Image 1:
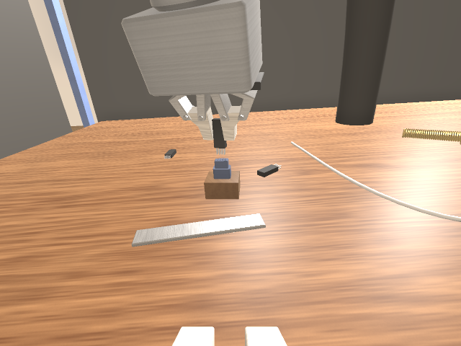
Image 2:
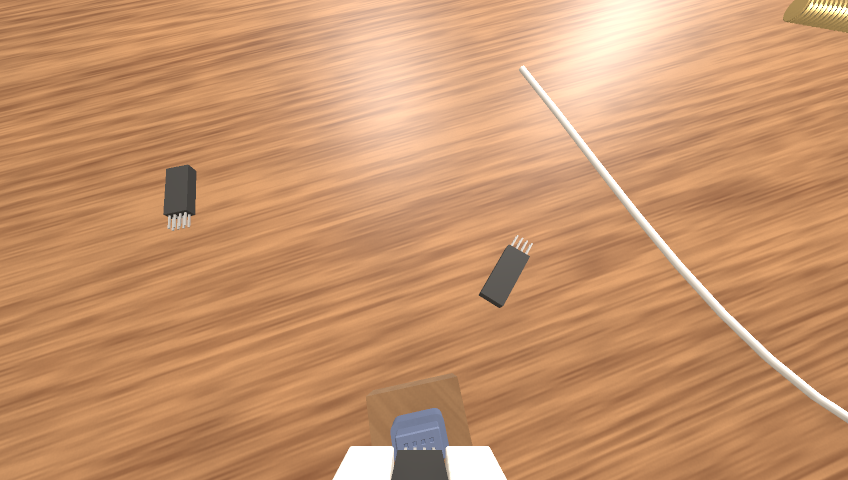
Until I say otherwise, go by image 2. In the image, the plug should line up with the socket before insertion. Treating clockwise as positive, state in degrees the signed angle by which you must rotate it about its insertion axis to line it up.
-11.2°
